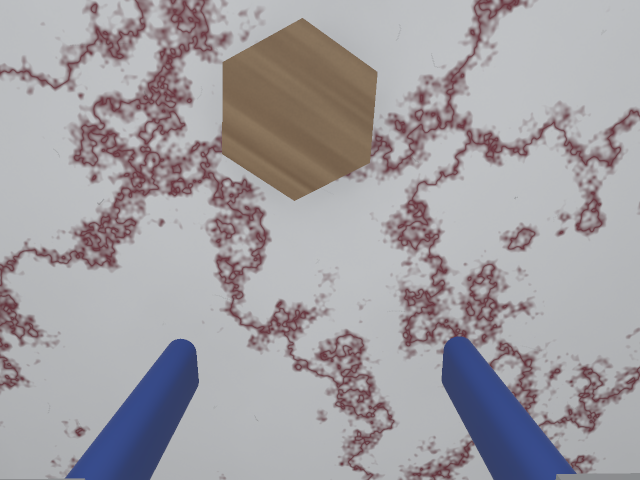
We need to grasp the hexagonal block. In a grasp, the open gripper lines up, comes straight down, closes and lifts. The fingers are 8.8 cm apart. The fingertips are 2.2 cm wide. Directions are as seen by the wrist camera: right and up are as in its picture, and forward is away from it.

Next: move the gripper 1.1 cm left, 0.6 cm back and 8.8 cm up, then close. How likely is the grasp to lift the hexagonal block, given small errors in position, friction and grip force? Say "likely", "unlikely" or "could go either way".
likely
